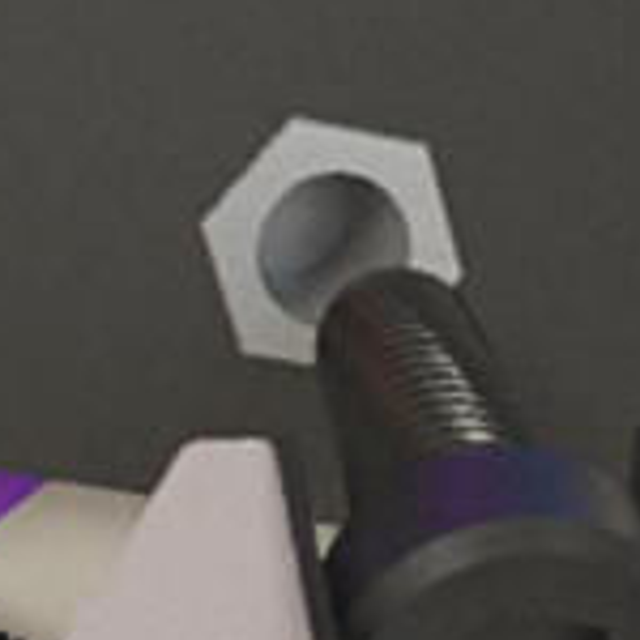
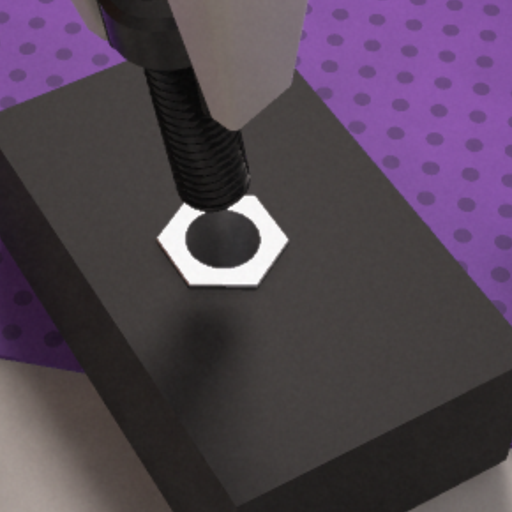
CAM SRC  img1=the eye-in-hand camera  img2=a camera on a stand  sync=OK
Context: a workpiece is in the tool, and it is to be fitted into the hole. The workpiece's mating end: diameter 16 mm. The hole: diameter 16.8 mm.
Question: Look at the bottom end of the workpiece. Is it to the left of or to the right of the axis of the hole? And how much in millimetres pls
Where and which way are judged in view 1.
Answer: Right, 1.5 mm

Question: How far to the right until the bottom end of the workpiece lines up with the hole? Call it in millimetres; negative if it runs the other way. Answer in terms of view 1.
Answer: -1.5

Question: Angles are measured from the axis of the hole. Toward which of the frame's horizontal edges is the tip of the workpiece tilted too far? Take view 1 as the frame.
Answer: Toward the top edge

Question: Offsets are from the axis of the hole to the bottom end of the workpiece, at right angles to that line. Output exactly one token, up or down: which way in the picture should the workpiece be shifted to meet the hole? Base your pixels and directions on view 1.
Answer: up

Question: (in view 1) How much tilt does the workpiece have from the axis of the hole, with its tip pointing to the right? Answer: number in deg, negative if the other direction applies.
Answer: 5

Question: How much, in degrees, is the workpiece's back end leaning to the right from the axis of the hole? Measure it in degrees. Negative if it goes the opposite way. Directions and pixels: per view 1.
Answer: -5
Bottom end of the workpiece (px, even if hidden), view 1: [394, 343]
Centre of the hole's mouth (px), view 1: [334, 251]
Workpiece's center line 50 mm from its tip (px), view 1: [488, 609]
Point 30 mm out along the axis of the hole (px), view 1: [395, 308]
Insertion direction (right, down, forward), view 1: [-0.12, -0.36, 0.93]
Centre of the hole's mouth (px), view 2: [222, 238]
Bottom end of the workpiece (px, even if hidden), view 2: [213, 183]
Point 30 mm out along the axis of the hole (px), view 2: [226, 148]
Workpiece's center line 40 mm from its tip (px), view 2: [182, 54]
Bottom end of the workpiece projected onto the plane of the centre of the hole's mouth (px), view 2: [211, 253]
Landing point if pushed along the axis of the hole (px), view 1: [346, 294]
